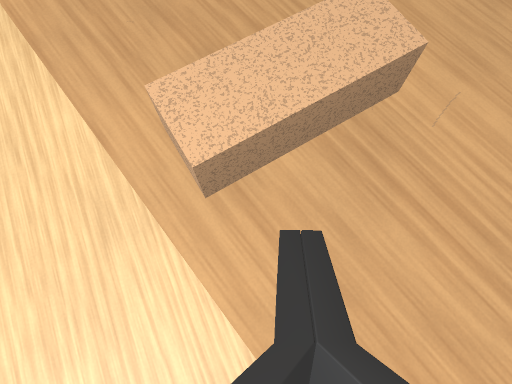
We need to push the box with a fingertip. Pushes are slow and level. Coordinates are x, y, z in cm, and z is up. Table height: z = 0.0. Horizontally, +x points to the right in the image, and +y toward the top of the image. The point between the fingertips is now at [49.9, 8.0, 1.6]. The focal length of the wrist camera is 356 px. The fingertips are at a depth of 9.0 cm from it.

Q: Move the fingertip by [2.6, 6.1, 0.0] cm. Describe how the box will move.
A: It slides, and turns counterclockwise by about 15° (seen from above).
